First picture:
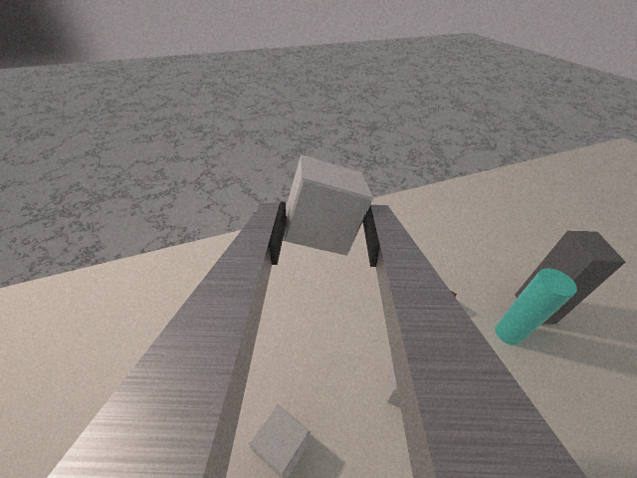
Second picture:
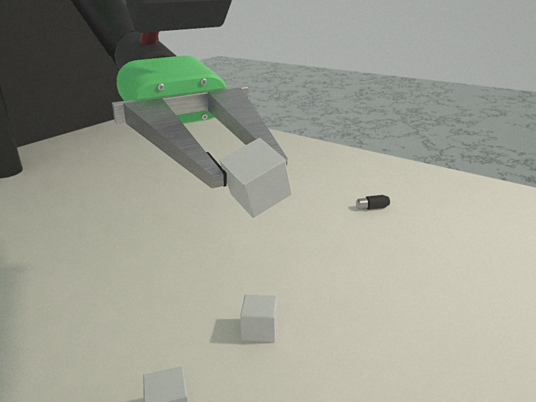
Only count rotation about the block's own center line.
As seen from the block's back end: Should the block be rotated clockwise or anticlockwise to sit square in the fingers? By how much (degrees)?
anticlockwise, 17.5 degrees
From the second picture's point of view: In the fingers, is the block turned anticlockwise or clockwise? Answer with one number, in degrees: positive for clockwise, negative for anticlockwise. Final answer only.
-17.5
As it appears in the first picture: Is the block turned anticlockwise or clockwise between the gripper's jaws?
clockwise
